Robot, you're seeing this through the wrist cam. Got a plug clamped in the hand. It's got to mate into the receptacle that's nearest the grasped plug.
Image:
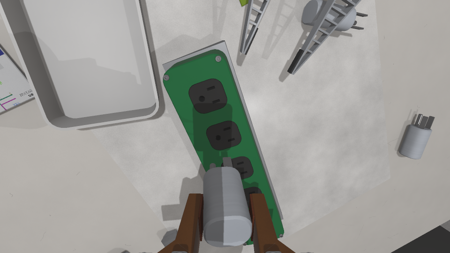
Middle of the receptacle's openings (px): [223, 136]
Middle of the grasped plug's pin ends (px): [220, 164]
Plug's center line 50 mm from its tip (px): [225, 213]
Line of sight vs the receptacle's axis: 29°
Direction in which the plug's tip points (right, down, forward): [-0.09, -0.41, 0.91]
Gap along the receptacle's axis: 43.8 mm
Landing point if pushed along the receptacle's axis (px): [221, 137]
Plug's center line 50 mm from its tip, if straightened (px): [218, 215]
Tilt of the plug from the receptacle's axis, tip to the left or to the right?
Left
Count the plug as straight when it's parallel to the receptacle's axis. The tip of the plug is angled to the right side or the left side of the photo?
It is angled to the left side.
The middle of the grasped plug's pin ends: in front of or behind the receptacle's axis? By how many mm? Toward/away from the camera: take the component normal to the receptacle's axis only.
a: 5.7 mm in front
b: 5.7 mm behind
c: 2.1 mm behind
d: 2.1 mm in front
c
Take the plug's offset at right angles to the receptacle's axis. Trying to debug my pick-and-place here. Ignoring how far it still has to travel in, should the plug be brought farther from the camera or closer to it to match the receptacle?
Closer
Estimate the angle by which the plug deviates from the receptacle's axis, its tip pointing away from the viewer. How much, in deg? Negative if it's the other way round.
2
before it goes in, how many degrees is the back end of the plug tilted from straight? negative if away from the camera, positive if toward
+2°
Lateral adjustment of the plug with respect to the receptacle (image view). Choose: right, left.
Right
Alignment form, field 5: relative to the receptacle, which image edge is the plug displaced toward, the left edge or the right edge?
Left edge
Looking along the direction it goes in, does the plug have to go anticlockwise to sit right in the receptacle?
Yes
